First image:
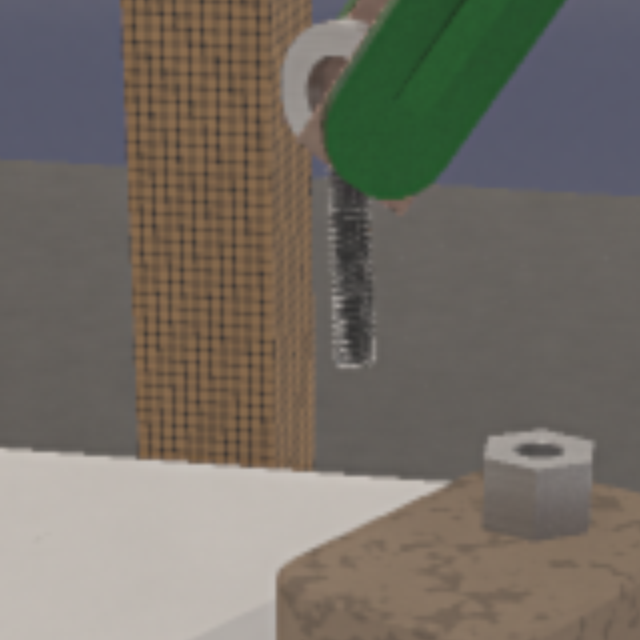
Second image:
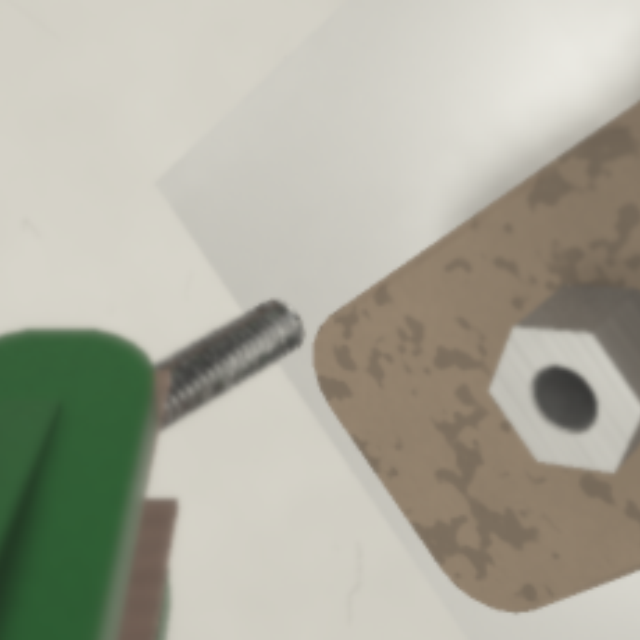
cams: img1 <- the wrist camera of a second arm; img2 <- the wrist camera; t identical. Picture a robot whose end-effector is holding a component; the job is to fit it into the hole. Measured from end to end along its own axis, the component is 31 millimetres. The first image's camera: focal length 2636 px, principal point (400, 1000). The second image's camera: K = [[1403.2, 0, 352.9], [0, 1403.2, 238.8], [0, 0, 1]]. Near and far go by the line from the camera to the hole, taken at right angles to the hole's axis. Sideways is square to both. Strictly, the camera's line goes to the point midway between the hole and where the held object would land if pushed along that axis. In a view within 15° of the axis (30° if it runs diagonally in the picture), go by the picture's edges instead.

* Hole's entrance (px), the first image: (539, 449)
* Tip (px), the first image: (355, 363)
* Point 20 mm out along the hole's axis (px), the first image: (548, 237)
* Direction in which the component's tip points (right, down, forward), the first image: [0.03, 0.87, 0.49]
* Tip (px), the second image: (283, 324)
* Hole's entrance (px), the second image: (563, 399)
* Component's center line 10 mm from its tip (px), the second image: (178, 385)
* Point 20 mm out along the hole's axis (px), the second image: (394, 562)
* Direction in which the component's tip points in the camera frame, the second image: [0.61, -0.33, 0.72]
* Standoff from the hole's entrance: 7.9 mm
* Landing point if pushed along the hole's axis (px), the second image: (352, 278)
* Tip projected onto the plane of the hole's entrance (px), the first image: (355, 445)
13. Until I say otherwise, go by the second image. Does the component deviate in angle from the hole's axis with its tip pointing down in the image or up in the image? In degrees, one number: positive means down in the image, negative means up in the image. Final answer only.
3
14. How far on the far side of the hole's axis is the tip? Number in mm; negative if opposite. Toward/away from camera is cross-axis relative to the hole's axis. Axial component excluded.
8.3
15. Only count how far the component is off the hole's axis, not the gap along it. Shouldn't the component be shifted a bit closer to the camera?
Yes
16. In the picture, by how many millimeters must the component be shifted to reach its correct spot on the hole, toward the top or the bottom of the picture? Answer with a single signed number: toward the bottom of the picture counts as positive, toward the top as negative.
+15.4 mm
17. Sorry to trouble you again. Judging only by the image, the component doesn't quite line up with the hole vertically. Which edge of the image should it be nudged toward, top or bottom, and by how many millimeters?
Bottom, 15.4 mm
